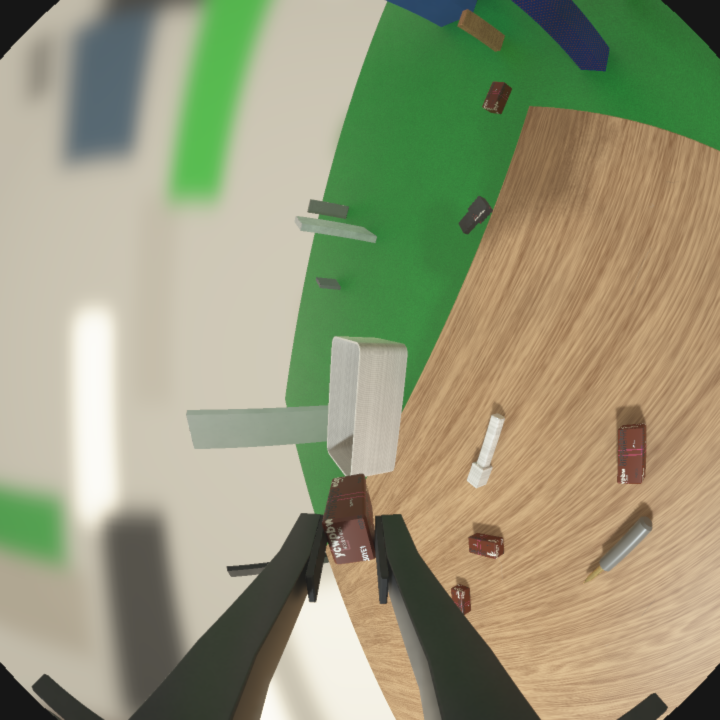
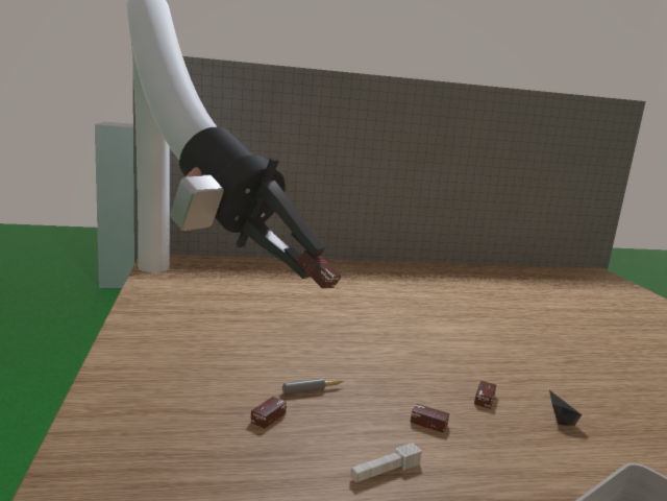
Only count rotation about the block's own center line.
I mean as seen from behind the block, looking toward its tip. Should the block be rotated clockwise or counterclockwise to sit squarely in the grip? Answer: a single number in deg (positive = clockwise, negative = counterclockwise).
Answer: 12

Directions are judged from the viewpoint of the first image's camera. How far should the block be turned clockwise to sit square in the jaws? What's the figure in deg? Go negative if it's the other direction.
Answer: 12

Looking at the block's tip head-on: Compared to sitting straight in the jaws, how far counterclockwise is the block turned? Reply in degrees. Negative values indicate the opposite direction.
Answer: -12

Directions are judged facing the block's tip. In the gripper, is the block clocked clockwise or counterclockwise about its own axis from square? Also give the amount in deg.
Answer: Clockwise, 12°
